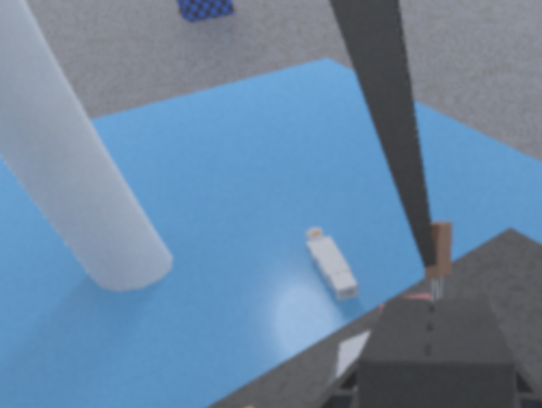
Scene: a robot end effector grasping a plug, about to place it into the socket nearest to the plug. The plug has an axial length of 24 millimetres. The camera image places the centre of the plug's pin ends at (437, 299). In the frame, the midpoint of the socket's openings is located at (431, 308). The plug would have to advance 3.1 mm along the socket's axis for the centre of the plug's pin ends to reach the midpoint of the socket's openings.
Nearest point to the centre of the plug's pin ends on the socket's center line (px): (431, 299)
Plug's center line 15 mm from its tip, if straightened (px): (438, 251)
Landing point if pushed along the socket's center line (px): (437, 308)

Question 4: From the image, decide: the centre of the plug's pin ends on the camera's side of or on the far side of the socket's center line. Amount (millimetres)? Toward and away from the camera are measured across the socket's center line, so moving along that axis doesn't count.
Unclear from this view: probably between 10.0 mm to the camera's side and 5.0 mm to the far side. I'd look again from closer, or from another side.

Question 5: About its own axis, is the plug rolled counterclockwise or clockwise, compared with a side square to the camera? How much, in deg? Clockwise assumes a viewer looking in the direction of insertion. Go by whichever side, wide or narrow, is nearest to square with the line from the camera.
Can't tell exactly from this view: probably between 55° clockwise and 15° clockwise. A closer look or another angle would help.

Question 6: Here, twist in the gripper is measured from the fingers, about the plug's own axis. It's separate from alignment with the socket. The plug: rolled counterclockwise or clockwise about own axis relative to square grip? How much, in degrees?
Can't tell exactly from this view: probably between 43° clockwise and 3° clockwise. A closer look or another angle would help.

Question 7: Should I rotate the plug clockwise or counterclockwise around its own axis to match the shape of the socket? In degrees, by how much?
Unclear from this view: somewhere between 1° counterclockwise and 41° counterclockwise. A closer look or another angle would help.

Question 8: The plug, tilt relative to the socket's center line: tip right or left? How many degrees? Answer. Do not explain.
0°
